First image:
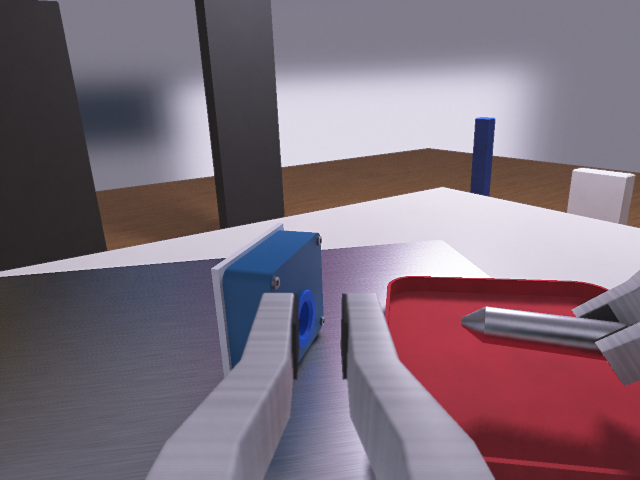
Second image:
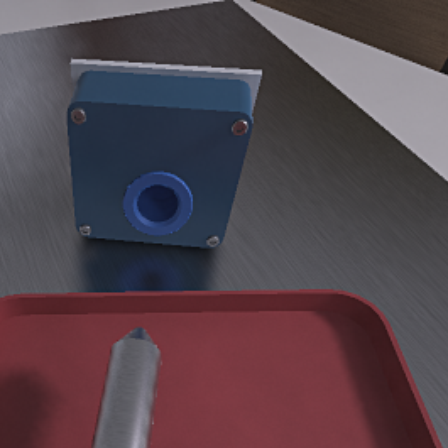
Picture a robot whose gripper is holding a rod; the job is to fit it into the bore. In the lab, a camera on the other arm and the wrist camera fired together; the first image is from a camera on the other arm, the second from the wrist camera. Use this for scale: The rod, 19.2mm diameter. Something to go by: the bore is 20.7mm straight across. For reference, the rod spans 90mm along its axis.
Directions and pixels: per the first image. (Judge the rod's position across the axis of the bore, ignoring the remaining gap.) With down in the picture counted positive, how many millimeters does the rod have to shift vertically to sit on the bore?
9 mm
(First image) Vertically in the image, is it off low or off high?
High
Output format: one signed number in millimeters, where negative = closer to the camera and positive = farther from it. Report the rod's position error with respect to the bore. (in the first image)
-5
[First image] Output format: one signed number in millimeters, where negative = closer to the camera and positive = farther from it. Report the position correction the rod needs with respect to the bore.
5
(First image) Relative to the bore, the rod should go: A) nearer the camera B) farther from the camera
B
